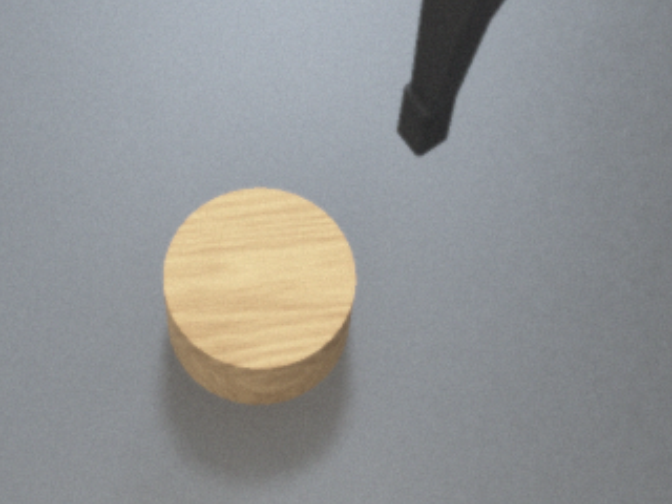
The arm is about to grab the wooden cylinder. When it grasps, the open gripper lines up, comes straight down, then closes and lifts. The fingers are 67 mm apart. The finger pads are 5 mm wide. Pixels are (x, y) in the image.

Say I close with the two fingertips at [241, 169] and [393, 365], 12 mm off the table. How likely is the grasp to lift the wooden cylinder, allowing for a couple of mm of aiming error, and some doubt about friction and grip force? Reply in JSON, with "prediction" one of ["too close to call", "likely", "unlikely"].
{"prediction": "too close to call"}
